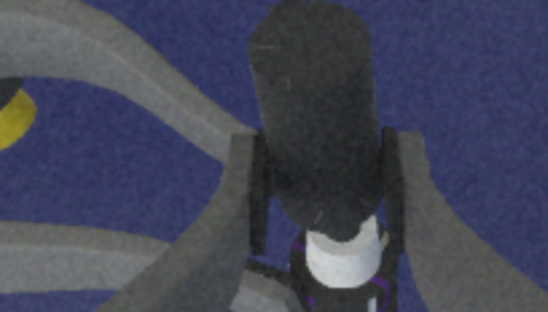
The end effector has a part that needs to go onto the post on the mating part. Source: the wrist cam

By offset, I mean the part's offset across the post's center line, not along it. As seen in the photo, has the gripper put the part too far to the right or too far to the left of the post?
It has put it too far to the left.
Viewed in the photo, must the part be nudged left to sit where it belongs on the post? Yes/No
No
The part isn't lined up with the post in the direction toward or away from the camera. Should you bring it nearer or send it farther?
Farther
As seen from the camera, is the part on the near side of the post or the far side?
near
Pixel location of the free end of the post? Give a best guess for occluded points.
[341, 205]
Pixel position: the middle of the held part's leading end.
[331, 189]
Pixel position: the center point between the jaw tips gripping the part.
[326, 156]
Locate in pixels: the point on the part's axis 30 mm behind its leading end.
[309, 51]
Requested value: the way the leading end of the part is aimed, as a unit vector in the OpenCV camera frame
[0.08, 0.66, 0.75]
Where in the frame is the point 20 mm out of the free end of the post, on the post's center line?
[337, 121]
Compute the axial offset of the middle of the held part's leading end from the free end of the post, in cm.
0.59 cm
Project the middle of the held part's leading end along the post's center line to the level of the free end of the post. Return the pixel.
[332, 212]
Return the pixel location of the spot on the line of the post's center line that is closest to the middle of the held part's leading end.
[340, 182]
